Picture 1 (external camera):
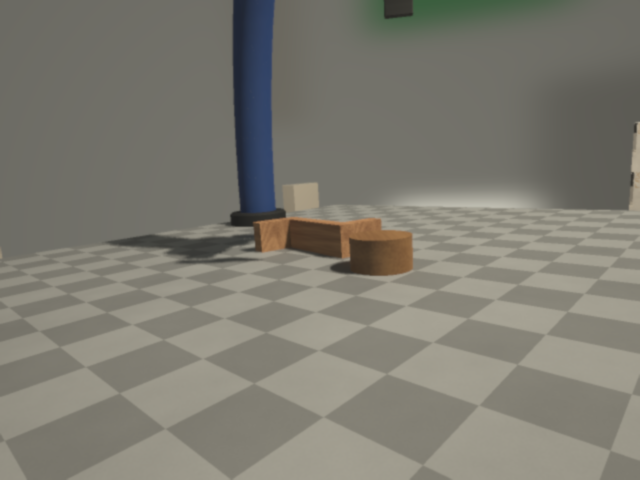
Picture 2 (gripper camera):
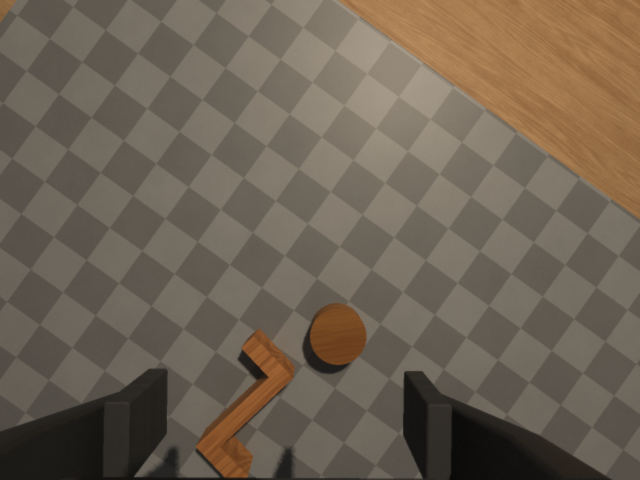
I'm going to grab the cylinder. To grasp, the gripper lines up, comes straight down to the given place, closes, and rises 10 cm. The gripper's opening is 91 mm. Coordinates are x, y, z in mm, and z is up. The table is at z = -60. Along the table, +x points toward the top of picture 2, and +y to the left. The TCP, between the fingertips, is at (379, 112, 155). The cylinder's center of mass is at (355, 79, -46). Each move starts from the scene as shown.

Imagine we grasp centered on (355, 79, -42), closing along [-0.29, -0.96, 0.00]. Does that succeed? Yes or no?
Yes

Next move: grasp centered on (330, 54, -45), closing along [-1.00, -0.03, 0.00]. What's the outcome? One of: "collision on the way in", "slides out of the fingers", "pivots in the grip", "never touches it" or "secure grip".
collision on the way in

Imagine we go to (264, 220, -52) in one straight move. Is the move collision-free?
No

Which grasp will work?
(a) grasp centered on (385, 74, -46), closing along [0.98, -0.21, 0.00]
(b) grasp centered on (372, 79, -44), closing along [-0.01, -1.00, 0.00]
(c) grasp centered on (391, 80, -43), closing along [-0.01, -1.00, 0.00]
(b)

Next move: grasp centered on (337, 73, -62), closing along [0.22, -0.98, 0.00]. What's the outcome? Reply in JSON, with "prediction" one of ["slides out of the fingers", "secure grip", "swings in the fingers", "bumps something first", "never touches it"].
{"prediction": "bumps something first"}

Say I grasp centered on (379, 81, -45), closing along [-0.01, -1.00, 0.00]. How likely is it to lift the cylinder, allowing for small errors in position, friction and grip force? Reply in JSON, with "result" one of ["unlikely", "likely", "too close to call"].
{"result": "too close to call"}

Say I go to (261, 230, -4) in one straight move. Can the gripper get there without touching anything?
Yes.

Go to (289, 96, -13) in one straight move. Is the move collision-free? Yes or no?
Yes
